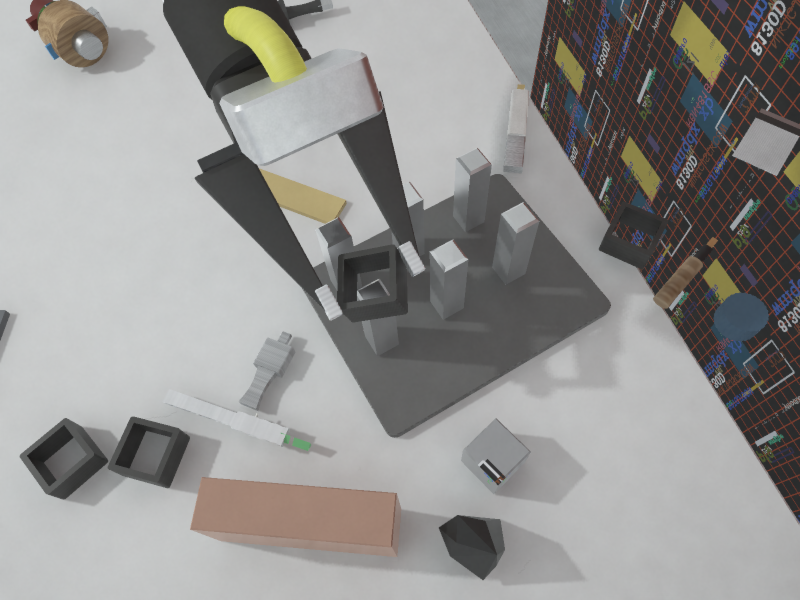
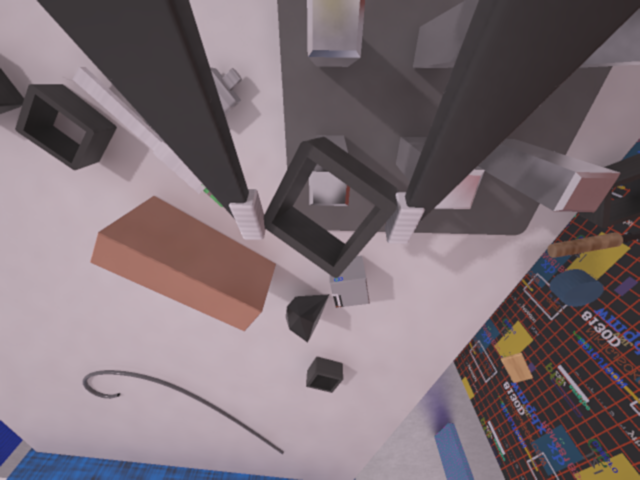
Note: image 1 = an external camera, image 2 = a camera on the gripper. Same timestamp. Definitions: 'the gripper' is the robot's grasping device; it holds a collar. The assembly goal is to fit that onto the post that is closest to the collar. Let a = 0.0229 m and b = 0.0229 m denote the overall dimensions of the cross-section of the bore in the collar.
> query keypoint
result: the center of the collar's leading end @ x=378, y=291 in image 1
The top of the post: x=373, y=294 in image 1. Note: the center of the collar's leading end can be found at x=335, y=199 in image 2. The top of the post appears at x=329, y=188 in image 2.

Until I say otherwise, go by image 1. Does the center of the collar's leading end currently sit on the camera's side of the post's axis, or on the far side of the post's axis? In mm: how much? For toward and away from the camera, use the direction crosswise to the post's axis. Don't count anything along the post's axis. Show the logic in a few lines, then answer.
Image 1: leading end at x=378, y=291, post at x=373, y=294
Image 2: leading end at x=335, y=199, post at x=329, y=188
Let g be the gap along the axis, d the offset away from image 1's camera, and s the offset to the right in image 1
s ≈ 2.8 mm
In image 1 it looks 1.1 mm out along the axis: 0.47 g + 0.88 d - 0.01 s = 1.1
In image 2 it looks 3.8 mm out along the axis: 0.36 g - 0.86 d + 0.36 s = 3.8
Solving: g = 4.8 mm, d = -1.3 mm
Final answer: Camera's side, 1.3 mm
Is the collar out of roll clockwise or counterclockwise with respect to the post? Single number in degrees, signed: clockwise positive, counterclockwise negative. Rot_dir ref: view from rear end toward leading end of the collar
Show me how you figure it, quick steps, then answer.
Across its leading end, its midline runs from x=351, y=295 to x=407, y=286
Matched to the post, that would run from x=354, y=308 to x=403, y=273
So it's rolled about 30° clockwise
Final answer: +30
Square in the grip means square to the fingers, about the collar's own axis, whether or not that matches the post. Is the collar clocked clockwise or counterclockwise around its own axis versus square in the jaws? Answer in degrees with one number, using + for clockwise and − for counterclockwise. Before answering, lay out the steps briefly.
Across its leading end, its midline runs from x=351, y=295 to x=407, y=286
Square in the fingers, that would run from x=354, y=308 to x=403, y=273
So it's rolled about 30° clockwise
Final answer: +30
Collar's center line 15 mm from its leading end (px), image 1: x=367, y=278
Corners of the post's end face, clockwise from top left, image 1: x=358, y=291, x=378, y=280, x=389, y=297, x=369, y=308
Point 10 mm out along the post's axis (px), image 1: x=371, y=284
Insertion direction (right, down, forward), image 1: [0.05, 0.45, 0.89]
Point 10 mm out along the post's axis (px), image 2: x=329, y=200
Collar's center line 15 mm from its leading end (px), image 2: x=322, y=215
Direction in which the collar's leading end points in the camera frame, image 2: [0.30, -0.42, 0.86]
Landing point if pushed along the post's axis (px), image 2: x=335, y=194
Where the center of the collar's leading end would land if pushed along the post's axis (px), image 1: x=379, y=295
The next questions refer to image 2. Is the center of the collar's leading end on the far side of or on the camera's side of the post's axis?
Far side
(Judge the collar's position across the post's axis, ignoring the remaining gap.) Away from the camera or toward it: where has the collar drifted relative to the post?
Away from it
